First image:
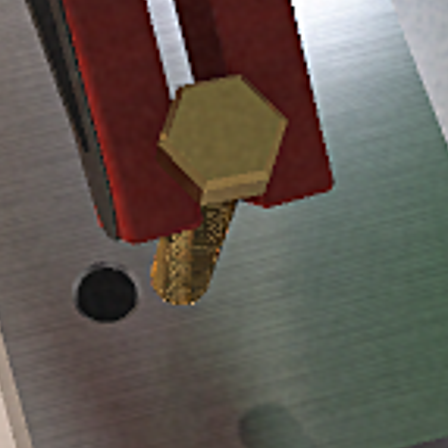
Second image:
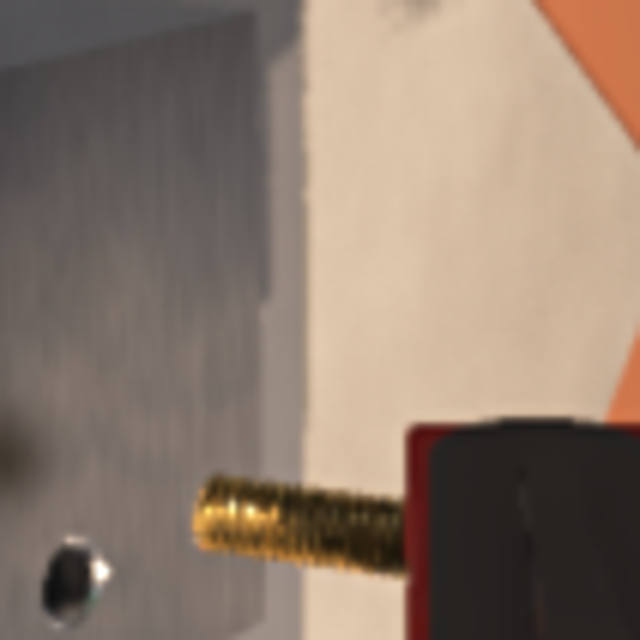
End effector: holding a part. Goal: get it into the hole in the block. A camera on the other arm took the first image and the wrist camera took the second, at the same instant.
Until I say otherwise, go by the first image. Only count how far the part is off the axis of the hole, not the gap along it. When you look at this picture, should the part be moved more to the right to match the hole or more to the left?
left

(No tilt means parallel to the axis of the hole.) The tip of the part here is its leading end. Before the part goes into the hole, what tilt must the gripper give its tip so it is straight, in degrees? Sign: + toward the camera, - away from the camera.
+9°

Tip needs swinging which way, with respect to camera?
Toward the camera.

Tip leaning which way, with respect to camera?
Away from the camera.

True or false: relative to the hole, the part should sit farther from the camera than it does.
True

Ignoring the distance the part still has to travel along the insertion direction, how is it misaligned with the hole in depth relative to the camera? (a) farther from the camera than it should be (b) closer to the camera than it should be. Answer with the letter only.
b

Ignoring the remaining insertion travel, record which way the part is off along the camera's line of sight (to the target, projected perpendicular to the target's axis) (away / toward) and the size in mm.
Toward, 3.0 mm

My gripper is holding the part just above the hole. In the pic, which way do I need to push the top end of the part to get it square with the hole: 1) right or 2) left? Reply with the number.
2
